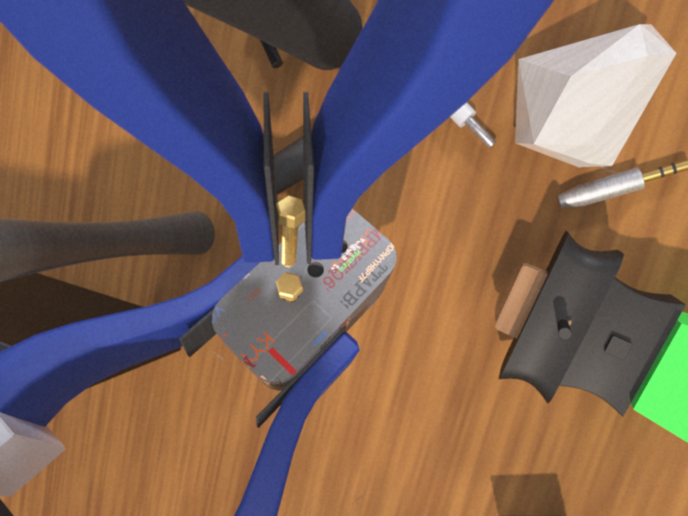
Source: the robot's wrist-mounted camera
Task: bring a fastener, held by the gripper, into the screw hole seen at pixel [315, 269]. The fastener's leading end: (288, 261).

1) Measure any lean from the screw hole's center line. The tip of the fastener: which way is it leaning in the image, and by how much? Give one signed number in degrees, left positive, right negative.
4.8°
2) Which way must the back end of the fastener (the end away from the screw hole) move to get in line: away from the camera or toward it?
Toward it
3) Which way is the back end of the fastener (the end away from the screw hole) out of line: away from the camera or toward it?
Away from the camera
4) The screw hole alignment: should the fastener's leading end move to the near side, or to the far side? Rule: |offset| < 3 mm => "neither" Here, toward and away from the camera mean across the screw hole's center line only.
neither
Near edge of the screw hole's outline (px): (316, 277)
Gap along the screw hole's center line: 9 mm
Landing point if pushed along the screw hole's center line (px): (289, 272)
